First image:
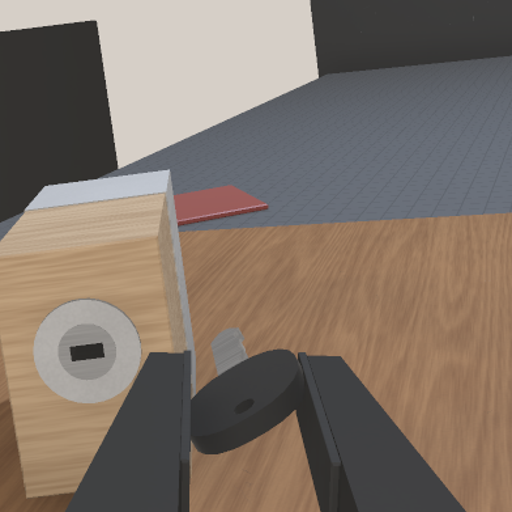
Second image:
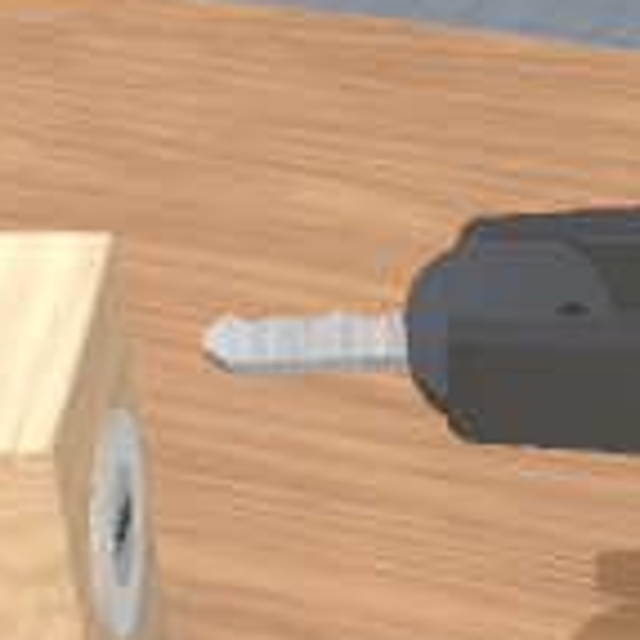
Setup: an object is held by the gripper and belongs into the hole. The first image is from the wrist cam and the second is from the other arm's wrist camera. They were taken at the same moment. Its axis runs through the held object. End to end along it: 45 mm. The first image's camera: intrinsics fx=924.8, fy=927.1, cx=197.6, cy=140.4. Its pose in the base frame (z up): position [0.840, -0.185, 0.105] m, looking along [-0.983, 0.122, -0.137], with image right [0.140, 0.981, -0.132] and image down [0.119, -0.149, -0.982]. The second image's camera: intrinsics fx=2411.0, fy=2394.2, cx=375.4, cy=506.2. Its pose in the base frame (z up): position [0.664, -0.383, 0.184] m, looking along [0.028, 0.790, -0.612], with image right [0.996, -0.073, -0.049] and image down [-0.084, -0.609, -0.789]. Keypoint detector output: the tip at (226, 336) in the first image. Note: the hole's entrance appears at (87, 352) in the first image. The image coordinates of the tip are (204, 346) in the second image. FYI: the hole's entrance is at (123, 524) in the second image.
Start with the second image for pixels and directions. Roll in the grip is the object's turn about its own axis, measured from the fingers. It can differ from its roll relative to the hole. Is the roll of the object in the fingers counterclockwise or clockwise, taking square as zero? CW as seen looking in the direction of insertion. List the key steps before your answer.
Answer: Across its tip, its midline runs from (204, 353) to (204, 338)
Square in the fingers, that would run from (203, 349) to (204, 342)
So it's rolled about 31° counterclockwise
Final answer: Counterclockwise
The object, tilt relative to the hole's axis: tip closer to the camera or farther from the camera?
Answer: Closer
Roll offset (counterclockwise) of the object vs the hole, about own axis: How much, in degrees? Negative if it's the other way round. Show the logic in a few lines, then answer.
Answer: Across its tip, its midline runs from (204, 353) to (204, 338)
Matched to the hole, that would run from (203, 351) to (204, 341)
So it's rolled about 22° counterclockwise
Final answer: 22
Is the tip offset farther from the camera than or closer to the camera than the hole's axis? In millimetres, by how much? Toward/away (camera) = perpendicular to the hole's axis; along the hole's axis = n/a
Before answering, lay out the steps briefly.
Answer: The second image: tip at (204, 346), hole at (123, 524)
The first image: tip at (226, 336), hole at (87, 352)
Let g be the gap along the axis, d the offset away from the second image's camera, and s the offset downward in the second image
s ≈ -18.8 mm
In the second image it looks 8.7 mm out along the axis: 0.98 g + 0.19 d + 0.01 s = 8.7
In the first image it looks 26.9 mm across the axis (right is positive): 0.98 d - 0.18 s = 26.9
Solving: g = 4.4 mm, d = 24.0 mm
Final answer: 24.0 mm farther
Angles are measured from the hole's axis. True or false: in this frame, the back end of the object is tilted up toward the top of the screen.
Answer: True
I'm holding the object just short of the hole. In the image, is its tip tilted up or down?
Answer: Down
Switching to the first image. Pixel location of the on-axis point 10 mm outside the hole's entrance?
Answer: (81, 369)
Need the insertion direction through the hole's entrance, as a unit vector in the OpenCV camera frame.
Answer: [0.00, -0.14, 0.99]
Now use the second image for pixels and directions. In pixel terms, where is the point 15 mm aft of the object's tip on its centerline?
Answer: (340, 339)
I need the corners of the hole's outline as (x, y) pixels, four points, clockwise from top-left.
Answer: (126, 489), (130, 515), (119, 560), (116, 533)
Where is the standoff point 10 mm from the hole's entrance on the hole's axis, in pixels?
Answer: (222, 524)
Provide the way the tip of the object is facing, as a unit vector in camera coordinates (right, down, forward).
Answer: [-1.00, 0.05, 0.04]
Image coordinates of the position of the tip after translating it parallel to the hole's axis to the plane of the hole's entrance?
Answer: (163, 346)
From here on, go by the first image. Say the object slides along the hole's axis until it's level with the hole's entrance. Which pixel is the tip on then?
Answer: (225, 328)
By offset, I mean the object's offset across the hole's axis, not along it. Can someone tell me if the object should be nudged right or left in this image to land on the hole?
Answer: It should be nudged left.
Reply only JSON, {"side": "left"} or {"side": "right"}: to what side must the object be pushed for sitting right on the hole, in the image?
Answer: {"side": "left"}
